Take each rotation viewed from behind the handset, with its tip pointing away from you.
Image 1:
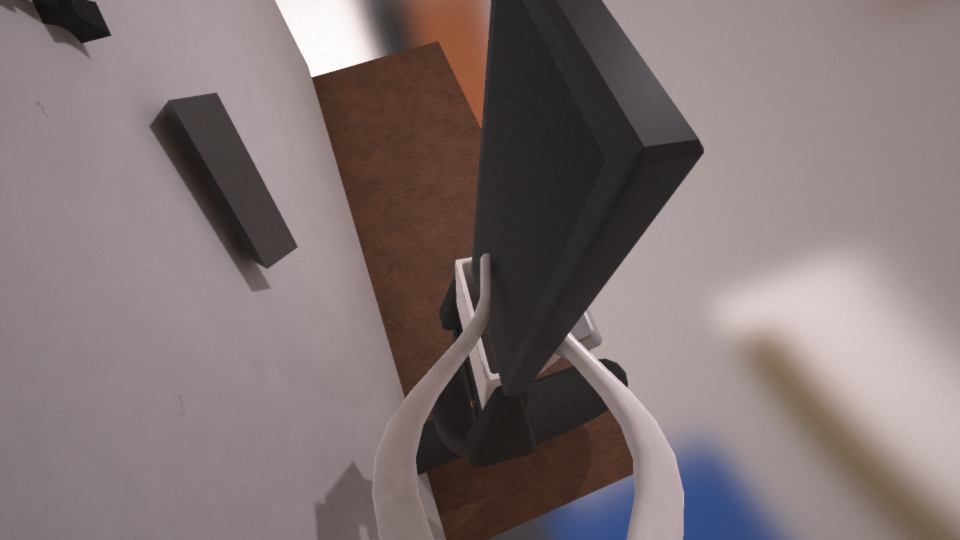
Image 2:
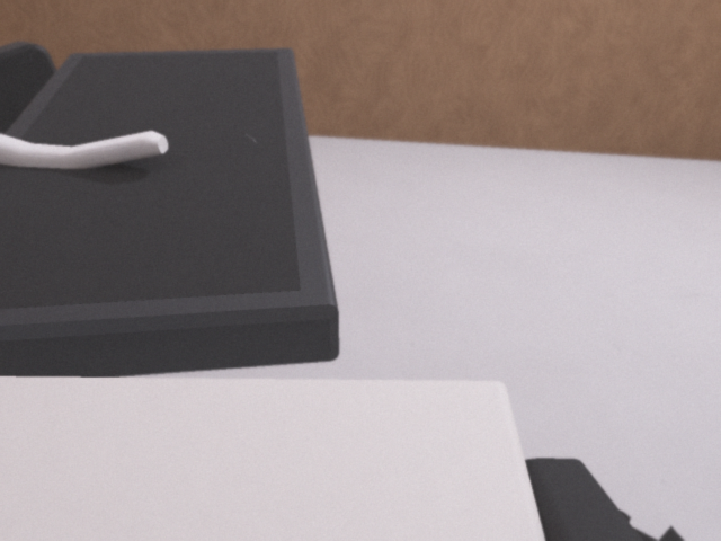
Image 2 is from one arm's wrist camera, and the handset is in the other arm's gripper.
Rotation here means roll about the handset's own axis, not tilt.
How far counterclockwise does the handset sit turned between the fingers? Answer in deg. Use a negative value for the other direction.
13
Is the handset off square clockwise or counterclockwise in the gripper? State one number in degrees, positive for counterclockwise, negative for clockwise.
13
